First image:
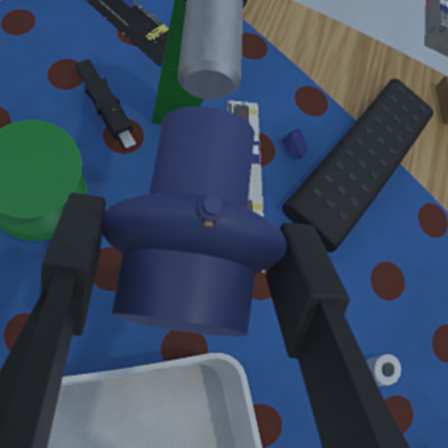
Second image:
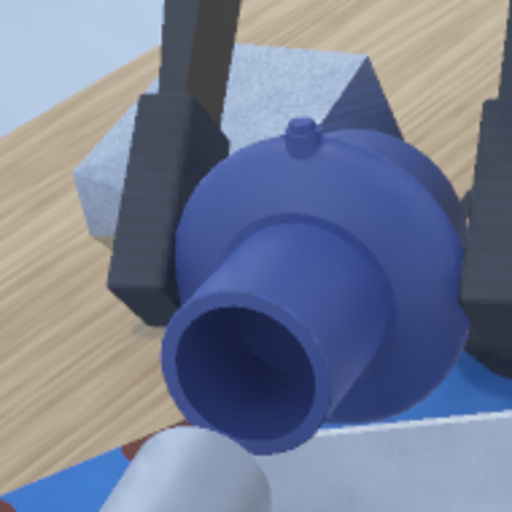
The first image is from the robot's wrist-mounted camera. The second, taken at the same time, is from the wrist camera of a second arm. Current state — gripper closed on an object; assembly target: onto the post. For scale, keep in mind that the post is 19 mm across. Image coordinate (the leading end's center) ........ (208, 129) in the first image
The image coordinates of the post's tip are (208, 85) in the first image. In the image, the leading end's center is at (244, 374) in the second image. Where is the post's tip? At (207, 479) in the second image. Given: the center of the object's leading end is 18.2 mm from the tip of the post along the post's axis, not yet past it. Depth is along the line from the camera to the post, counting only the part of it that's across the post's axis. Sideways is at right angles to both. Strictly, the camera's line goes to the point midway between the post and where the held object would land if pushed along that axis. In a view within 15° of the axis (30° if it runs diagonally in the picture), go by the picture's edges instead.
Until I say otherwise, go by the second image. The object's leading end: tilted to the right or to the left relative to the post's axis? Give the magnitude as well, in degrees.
5° left
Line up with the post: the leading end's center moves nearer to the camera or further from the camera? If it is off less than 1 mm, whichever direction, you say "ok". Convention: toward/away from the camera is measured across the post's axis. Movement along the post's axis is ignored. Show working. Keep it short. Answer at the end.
The second image: leading end at (244, 374), post at (207, 479)
The first image: leading end at (208, 129), post at (208, 85)
Let g be the gap along the axis, d the offset away from the second image's camera, and s the offset to the right in the second image
s ≈ -3.0 mm
In the second image it looks 14.9 mm out along the axis: 0.64 g - 0.77 d - 0.01 s = 14.9
In the first image it looks 11.8 mm out along the axis: 0.81 g + 0.53 d + 0.26 s = 11.8
Solving: g = 18.2 mm, d = -4.1 mm
Answer: further
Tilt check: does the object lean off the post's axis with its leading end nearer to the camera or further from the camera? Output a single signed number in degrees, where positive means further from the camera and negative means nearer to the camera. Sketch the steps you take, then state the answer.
Leading end at (244, 374)
50 mm back along its center line: (362, 234)
If it were straight, that would be at (346, 209)
The difference has a component of 11.9 px further from the camera
At about 5.46 px/mm, that's 11.9 / 5.46 = 2.2 mm
Its rear end leans asin(2.2 / 50) = 3° that way, so its leading end points nearer to the camera
Answer: -3
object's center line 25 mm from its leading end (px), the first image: (195, 217)
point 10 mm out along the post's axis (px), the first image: (206, 113)
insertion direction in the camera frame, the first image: [0.10, -0.87, 0.49]
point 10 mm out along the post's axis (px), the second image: (231, 438)
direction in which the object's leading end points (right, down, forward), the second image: [-0.30, 0.46, -0.84]
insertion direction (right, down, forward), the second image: [-0.25, 0.53, -0.81]
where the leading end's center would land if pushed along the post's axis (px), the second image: (200, 446)
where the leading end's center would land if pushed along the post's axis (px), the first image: (212, 75)
